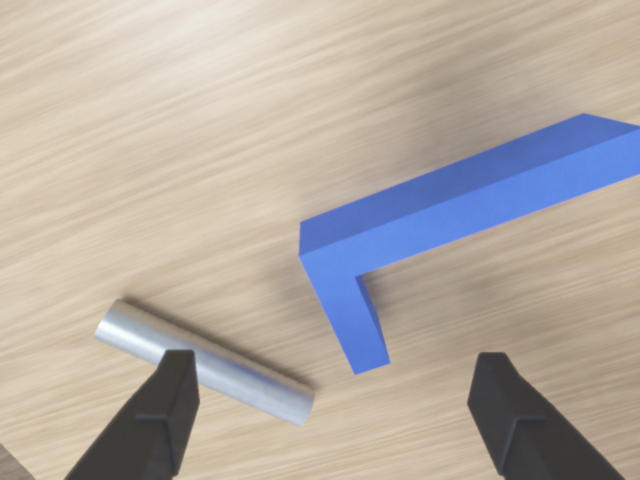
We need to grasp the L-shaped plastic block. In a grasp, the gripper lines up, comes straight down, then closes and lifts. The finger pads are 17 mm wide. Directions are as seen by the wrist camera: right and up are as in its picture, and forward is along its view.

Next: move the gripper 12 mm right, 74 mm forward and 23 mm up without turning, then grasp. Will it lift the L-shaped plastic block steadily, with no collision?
Yes.

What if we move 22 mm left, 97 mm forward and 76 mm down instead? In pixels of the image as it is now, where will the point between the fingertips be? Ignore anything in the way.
(287, 464)

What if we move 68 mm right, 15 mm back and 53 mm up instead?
(607, 189)
